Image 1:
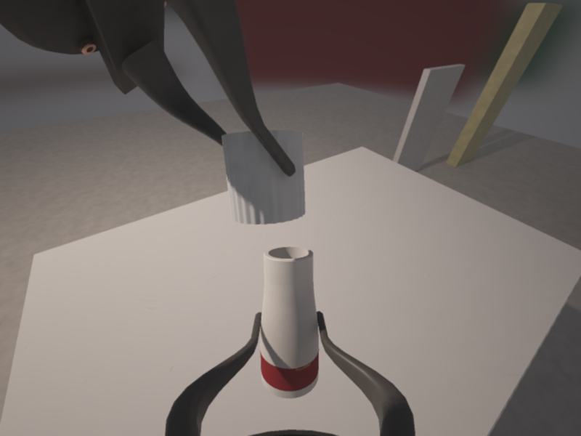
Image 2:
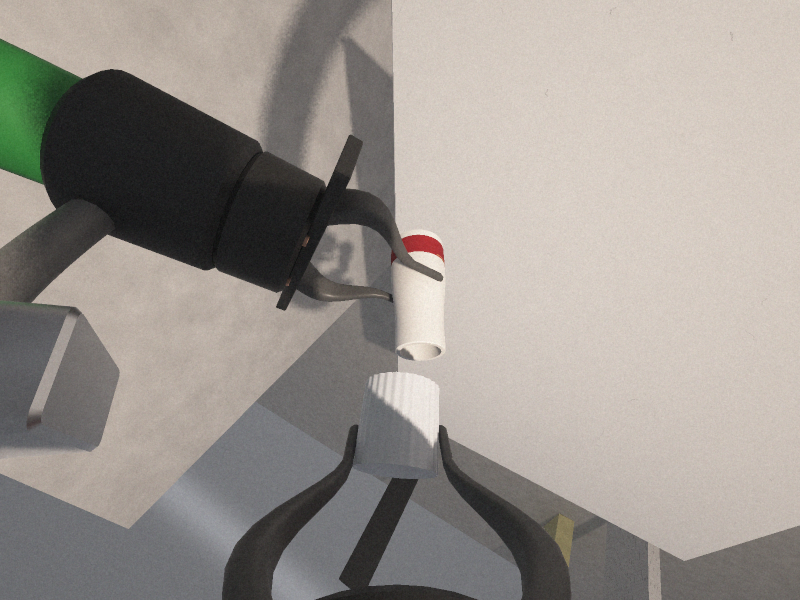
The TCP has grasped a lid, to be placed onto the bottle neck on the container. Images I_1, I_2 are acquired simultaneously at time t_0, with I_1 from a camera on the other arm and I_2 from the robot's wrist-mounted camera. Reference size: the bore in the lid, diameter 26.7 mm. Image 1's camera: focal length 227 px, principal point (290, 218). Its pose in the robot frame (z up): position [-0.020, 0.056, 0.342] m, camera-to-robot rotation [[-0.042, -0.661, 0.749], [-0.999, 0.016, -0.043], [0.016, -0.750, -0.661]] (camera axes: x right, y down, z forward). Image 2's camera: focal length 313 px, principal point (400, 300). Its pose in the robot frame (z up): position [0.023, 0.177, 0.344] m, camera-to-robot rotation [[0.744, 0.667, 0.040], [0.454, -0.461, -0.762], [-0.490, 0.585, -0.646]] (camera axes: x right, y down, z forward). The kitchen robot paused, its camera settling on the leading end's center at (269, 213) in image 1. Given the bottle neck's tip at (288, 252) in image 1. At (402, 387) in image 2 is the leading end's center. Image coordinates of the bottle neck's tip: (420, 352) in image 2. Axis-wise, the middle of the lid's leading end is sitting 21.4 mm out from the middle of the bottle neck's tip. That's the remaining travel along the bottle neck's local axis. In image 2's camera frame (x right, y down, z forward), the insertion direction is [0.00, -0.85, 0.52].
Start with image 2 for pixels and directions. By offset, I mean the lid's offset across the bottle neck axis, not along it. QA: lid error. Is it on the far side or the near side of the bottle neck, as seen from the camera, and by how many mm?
Near side, 14.6 mm

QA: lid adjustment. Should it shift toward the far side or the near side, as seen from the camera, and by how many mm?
Far side, 14.6 mm

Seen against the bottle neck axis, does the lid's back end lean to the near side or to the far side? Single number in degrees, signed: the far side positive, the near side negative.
-5.8

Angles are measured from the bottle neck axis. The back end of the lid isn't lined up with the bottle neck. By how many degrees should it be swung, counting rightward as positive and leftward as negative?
+4.7°

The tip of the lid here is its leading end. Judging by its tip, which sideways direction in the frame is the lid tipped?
Right
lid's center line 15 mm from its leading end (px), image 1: (266, 178)
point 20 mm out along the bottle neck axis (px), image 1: (288, 212)
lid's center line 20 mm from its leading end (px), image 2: (397, 437)
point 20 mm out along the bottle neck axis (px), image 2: (421, 393)
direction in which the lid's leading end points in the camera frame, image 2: [0.09, -0.80, 0.60]
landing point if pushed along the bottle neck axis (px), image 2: (402, 340)
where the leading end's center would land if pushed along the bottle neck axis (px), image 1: (270, 262)

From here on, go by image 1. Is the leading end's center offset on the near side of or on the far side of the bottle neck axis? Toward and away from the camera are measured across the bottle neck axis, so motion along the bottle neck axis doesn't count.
near side

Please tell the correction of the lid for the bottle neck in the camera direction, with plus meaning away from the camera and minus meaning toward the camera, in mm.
+14.6 mm
